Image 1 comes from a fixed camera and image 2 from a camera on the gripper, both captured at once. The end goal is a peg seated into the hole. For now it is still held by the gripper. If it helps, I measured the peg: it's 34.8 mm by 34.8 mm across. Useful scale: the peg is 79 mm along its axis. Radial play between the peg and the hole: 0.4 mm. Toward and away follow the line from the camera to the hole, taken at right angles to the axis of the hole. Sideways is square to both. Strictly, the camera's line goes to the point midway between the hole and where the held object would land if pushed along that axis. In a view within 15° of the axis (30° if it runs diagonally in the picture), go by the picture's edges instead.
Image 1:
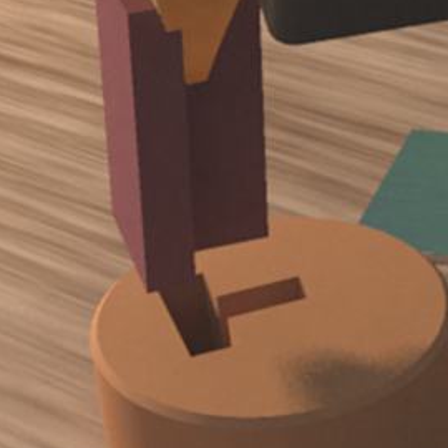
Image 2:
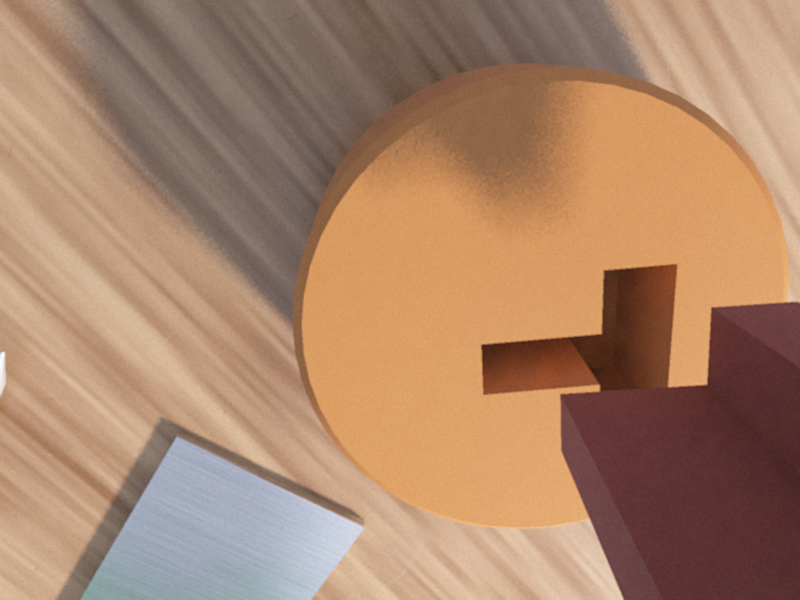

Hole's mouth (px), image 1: (238, 303)
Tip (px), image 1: (196, 239)
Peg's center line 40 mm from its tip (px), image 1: (188, 105)
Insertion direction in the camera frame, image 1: [0.14, 0.89, 0.43]
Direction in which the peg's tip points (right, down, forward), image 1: [0.07, 0.87, 0.49]
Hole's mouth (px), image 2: (576, 361)
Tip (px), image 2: (672, 415)
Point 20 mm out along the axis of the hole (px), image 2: (612, 417)
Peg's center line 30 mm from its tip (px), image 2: (773, 536)
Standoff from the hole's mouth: 22.1 mm
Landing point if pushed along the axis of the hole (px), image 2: (623, 354)
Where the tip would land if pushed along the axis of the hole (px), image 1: (206, 312)
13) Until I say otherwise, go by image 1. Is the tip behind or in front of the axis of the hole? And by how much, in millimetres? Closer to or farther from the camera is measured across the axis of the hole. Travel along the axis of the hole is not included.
In front, 2.6 mm
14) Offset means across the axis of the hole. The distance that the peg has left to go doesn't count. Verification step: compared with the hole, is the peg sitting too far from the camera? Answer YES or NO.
NO
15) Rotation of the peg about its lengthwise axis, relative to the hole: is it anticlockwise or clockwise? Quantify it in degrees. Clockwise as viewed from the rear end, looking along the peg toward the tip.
0°
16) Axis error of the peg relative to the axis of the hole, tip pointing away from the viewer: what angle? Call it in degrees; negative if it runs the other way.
4
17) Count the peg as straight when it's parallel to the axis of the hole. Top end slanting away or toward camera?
toward
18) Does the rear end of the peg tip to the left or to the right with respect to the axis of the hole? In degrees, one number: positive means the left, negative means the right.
-4
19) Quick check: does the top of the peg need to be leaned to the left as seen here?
Yes.
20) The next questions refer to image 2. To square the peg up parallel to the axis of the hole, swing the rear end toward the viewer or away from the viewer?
Away
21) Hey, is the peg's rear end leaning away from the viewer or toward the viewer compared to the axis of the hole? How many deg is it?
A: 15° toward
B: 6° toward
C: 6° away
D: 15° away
B
